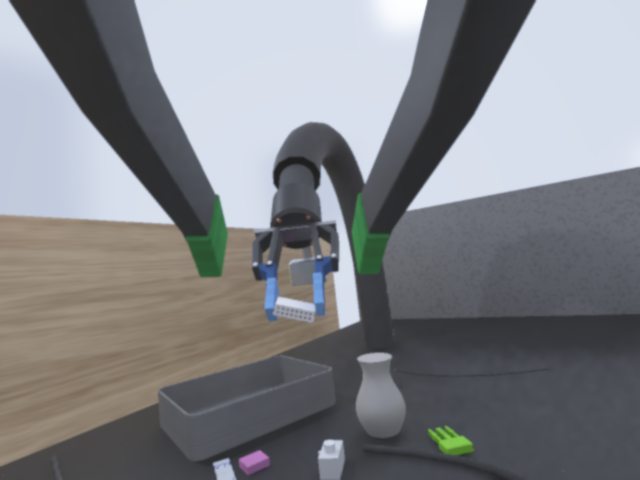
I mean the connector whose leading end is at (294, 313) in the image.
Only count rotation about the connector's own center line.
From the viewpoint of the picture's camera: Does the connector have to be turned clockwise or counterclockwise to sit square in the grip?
Counterclockwise

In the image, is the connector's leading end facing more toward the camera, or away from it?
Toward
